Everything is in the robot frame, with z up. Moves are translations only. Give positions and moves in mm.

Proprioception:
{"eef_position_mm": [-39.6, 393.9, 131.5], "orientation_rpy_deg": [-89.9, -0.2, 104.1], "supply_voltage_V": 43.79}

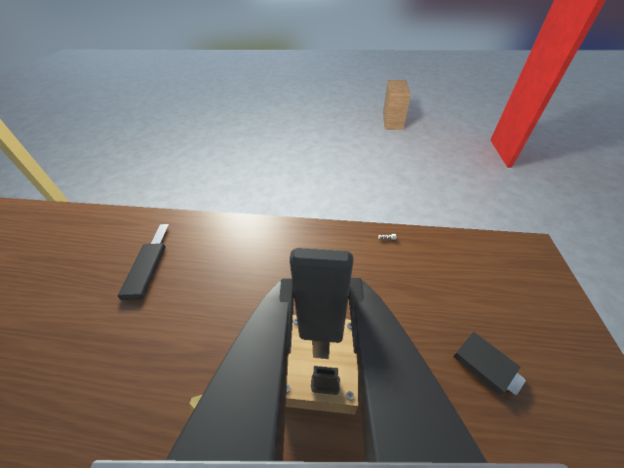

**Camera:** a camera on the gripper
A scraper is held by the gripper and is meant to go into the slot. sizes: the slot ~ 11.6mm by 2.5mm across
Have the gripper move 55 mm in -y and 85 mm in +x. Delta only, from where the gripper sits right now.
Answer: [85.0, -55.0, 0.0]
